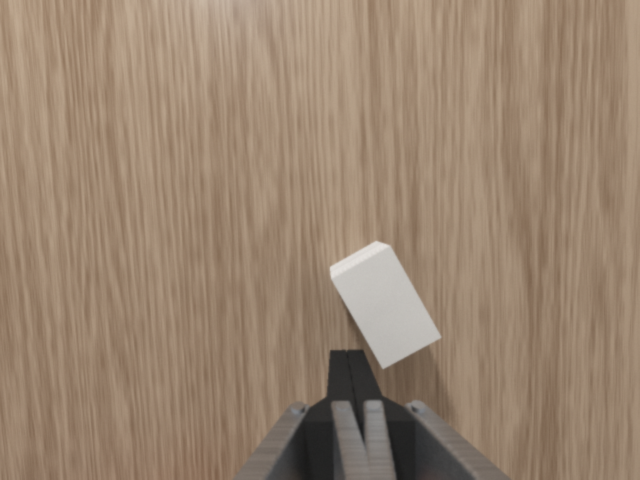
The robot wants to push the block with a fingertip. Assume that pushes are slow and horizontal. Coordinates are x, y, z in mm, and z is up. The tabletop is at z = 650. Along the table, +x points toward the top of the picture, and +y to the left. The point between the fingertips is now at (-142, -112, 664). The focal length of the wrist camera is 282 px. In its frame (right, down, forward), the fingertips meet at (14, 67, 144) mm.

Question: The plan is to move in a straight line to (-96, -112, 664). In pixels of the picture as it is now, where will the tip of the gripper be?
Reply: (347, 282)

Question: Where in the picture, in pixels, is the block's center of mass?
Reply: (379, 298)

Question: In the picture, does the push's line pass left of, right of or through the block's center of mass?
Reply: Left of it

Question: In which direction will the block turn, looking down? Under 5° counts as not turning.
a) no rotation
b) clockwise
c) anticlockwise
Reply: b
